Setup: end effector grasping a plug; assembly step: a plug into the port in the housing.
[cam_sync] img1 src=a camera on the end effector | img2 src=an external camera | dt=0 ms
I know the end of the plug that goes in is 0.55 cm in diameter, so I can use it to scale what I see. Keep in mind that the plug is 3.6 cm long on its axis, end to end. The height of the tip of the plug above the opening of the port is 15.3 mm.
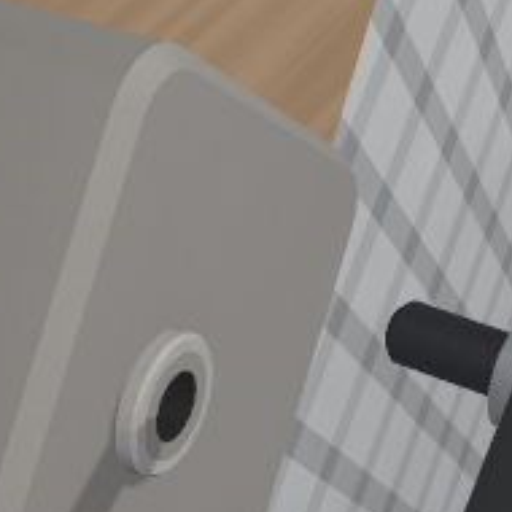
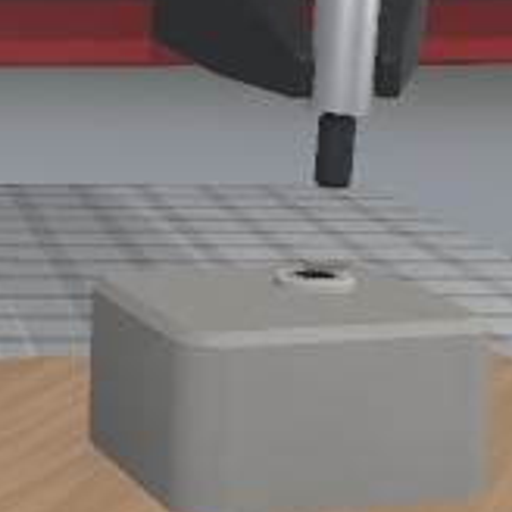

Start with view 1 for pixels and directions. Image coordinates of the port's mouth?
[176, 406]
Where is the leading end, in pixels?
[396, 328]
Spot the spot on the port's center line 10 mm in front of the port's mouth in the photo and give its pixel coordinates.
[285, 440]
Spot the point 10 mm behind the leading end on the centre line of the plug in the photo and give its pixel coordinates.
[503, 366]
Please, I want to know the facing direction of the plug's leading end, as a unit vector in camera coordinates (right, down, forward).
[-0.90, -0.31, 0.29]
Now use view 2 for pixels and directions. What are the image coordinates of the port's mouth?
[314, 274]
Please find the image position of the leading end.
[332, 187]
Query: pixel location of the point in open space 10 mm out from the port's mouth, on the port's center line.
[316, 209]
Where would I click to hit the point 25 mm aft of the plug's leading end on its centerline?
[345, 19]
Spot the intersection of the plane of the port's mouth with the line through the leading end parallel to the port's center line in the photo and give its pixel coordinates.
[329, 290]
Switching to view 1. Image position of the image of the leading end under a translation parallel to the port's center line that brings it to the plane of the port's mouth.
[232, 280]
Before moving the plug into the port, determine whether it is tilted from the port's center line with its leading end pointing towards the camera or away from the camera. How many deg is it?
away, 5°
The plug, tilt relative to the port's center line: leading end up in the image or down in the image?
up
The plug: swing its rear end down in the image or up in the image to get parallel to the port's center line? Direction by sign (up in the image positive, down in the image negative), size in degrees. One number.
3
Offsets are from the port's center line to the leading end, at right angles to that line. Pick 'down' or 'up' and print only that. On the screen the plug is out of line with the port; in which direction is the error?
up
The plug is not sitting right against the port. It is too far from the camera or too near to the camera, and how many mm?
Too far from the camera, by 2.9 mm.
